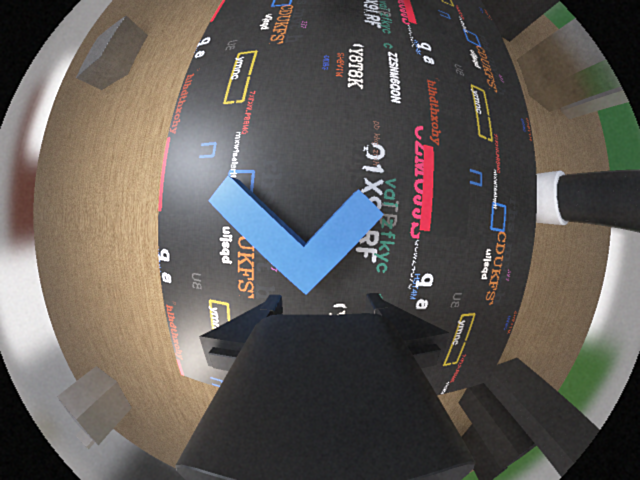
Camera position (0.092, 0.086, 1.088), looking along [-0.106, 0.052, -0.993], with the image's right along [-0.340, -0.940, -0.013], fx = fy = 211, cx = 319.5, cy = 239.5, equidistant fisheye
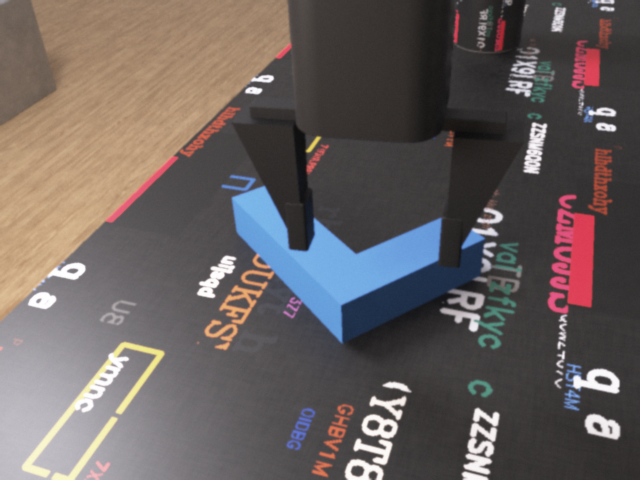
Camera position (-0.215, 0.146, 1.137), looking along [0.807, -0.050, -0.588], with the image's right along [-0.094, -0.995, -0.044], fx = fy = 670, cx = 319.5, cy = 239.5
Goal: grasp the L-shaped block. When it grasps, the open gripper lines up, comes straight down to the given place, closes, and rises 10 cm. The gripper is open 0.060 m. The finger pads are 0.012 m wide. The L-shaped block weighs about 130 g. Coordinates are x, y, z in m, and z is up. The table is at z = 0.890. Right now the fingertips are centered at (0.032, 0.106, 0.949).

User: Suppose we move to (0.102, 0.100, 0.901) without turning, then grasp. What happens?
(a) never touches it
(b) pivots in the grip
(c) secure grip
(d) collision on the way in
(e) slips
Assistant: d
